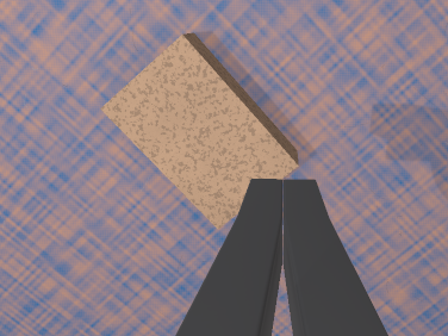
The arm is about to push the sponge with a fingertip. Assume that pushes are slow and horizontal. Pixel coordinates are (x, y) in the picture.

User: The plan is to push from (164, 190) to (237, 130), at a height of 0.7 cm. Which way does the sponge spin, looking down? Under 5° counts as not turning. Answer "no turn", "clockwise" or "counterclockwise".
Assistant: counterclockwise

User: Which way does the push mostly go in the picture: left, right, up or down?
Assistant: right
